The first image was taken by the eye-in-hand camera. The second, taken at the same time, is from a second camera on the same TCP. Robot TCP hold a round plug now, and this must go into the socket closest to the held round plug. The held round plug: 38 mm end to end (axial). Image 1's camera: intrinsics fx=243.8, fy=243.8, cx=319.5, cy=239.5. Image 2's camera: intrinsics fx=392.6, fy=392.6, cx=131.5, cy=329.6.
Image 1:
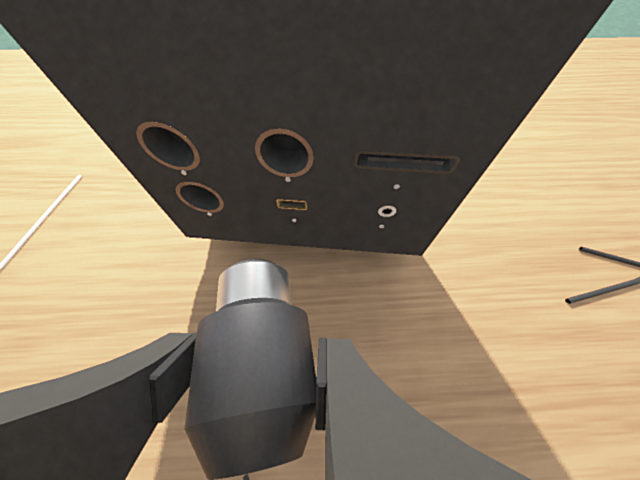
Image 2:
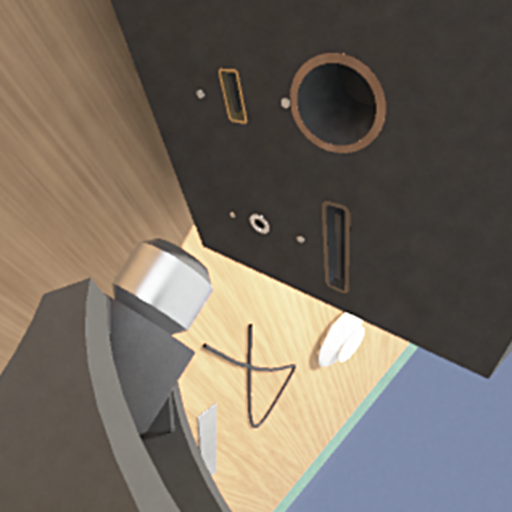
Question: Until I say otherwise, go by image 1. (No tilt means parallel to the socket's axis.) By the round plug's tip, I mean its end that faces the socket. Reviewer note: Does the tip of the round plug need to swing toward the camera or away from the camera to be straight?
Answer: The tip needs to swing 9.1° toward the camera.
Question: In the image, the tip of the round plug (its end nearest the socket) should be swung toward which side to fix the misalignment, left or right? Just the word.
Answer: right
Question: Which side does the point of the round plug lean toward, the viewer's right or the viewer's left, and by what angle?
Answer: The viewer's left, 12.5°
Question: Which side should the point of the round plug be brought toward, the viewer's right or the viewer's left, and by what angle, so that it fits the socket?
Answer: The viewer's right, 12.5°
